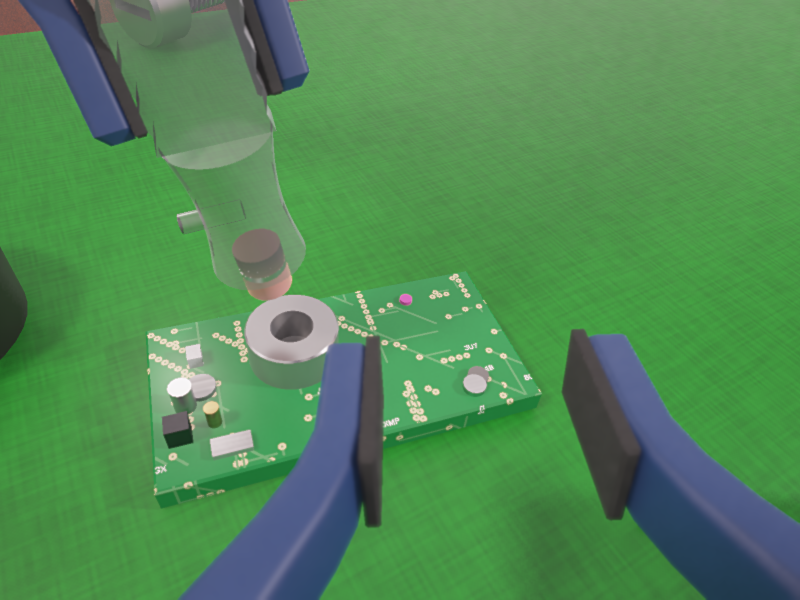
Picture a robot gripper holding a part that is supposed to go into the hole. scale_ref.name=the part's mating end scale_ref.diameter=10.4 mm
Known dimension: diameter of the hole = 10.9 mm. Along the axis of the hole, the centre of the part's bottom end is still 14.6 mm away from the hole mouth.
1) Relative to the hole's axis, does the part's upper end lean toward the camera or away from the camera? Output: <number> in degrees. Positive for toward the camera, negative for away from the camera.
3.6
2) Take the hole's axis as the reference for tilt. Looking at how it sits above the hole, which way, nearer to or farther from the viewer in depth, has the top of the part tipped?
Toward the viewer
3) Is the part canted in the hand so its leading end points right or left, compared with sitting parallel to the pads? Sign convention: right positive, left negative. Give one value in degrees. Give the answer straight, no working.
1.5
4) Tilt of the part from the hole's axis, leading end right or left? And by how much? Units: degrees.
right, 8.7 deg
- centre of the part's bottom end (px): (270, 284)
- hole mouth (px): (291, 326)
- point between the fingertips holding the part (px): (208, 114)
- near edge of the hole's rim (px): (293, 342)
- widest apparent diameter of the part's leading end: 43 px
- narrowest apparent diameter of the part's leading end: 30 px
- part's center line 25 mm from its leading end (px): (240, 201)
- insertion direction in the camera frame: [-0.07, 0.71, 0.70]
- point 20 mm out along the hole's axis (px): (286, 266)
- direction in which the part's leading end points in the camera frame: [0.07, 0.64, 0.76]
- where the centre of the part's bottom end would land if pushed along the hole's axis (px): (275, 326)
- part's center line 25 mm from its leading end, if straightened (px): (259, 194)
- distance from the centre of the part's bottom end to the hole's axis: 4.1 mm
